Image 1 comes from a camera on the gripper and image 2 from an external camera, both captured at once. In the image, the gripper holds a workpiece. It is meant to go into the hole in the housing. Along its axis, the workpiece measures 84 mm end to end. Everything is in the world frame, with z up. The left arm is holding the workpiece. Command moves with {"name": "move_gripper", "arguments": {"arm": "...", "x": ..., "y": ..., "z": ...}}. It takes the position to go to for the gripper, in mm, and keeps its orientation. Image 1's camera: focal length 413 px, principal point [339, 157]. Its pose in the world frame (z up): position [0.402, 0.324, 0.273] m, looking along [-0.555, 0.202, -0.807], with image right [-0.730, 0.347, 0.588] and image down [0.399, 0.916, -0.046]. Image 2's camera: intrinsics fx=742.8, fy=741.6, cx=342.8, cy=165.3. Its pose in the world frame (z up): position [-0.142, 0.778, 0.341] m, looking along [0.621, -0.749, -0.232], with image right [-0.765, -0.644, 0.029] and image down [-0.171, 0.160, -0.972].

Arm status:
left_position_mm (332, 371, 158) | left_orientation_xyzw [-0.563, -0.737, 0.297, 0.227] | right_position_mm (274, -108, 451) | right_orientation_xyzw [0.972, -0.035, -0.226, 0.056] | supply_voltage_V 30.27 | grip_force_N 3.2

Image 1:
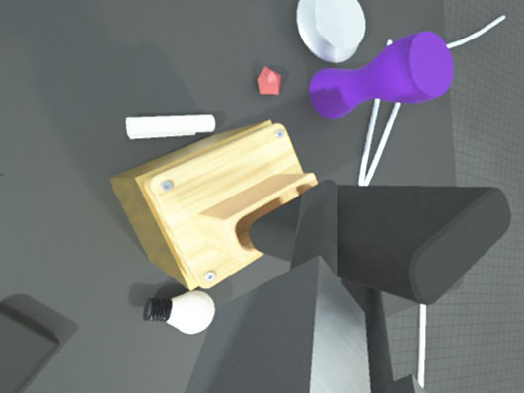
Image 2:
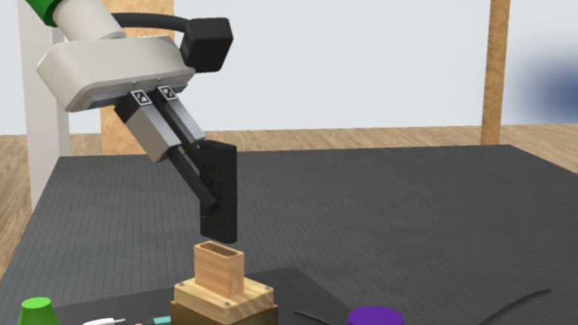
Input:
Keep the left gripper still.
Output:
{"name": "move_gripper", "arguments": {"arm": "left", "x": 332, "y": 371, "z": 158}}
